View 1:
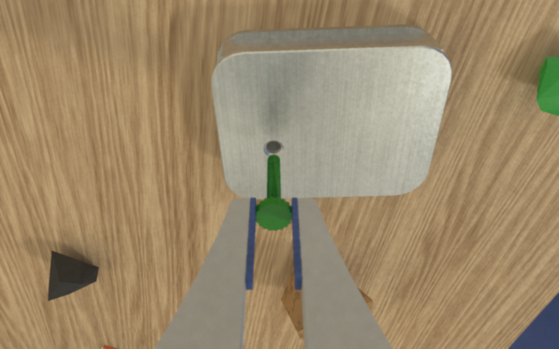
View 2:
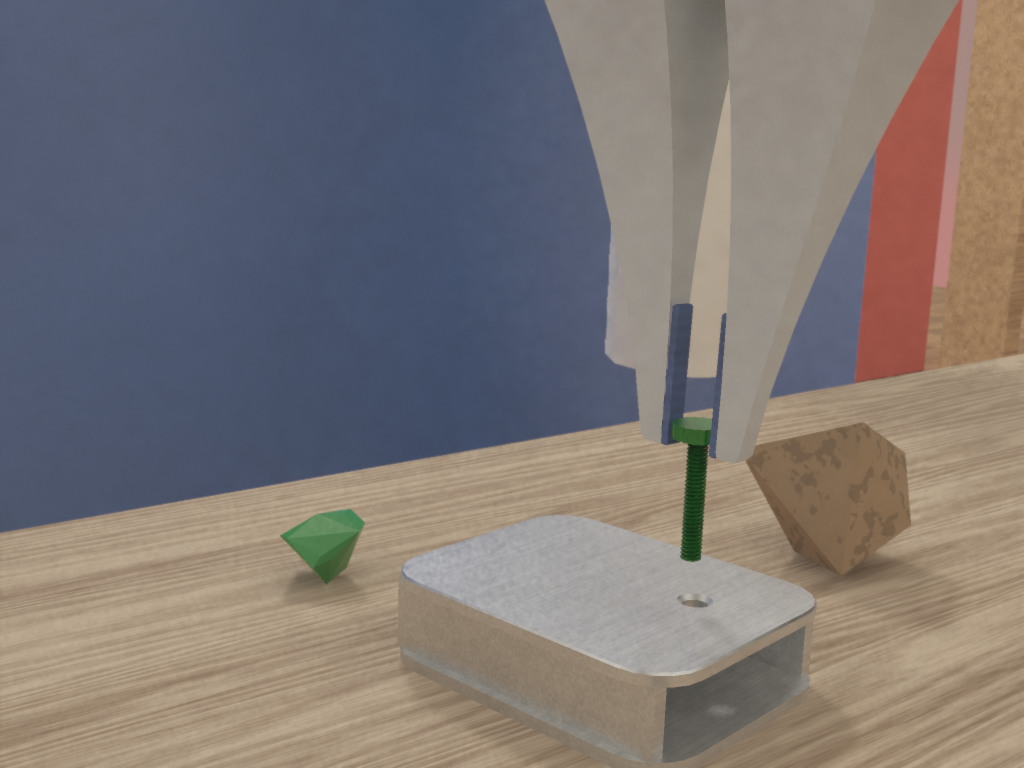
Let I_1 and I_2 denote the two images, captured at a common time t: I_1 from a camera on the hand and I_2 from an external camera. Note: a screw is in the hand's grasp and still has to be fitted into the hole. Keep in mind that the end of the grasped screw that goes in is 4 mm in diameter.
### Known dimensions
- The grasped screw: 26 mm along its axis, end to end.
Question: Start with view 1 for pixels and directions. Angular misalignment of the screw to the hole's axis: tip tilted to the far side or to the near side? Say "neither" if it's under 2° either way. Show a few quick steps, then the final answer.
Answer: If it were straight, the screw would be seen about 36° from end-on
It's seen about 36° from end-on
Its back end leans 36 - 36 = 0°
=> neither
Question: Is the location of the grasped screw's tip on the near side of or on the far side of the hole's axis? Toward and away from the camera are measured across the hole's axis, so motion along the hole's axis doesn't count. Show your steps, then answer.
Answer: View 1: tip at (273, 159), hole at (273, 149)
View 2: tip at (690, 558), hole at (695, 600)
Let g be the gap along the axis, d the offset away from view 1's camera, and s the offset to the right in view 1
s ≈ 0.0 mm
In view 1 it looks 3.1 mm out along the axis: 0.56 g + 0.83 d = 3.1
In view 2 it looks 7.6 mm out along the axis: 0.93 g + 0.31 d + 0.22 s = 7.6
Solving: g = 8.9 mm, d = -2.3 mm
=> near side
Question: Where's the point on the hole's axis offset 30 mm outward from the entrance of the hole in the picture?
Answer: (273, 212)
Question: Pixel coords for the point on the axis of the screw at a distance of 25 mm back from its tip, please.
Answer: (273, 215)
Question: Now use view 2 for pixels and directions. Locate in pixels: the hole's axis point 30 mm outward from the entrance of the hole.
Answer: (705, 446)
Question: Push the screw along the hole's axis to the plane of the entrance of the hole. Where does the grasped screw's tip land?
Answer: (687, 603)
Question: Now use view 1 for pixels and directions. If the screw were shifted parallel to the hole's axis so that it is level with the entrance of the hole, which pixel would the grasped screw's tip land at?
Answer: (273, 143)
